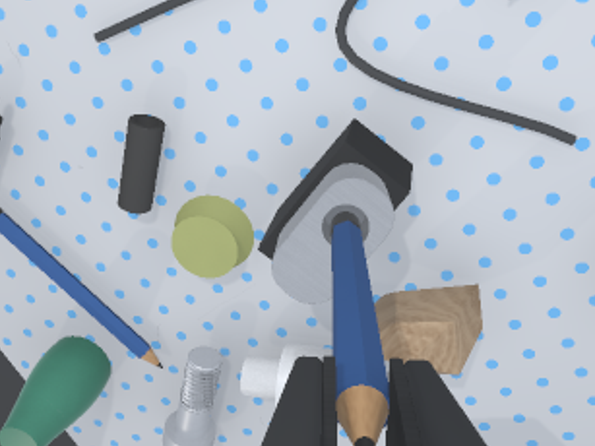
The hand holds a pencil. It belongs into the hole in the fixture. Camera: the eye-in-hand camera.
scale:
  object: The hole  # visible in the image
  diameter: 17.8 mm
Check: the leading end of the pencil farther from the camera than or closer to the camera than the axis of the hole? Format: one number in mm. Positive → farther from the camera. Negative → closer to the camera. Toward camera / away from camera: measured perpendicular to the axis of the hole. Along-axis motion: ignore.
-4

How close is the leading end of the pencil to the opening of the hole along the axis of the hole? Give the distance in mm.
Hard to tell from this far: about 0 to 25 mm. A closer look would help.

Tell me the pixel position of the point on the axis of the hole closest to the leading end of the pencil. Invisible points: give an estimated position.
(346, 236)

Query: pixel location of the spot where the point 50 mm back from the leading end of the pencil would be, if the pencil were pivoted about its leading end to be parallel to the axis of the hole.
(347, 274)

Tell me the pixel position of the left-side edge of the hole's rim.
(321, 228)

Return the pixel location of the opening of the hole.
(345, 227)

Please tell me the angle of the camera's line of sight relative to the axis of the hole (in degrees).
16°

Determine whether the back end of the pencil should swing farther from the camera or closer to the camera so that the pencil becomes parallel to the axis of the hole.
farther

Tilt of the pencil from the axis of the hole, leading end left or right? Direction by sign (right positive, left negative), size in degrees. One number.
0

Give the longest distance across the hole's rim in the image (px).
48 px

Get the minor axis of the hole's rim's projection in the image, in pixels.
45 px

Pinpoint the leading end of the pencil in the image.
(345, 224)

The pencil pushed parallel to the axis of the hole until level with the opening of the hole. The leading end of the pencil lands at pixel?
(344, 215)

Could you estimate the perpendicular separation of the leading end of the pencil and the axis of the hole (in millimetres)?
4 mm
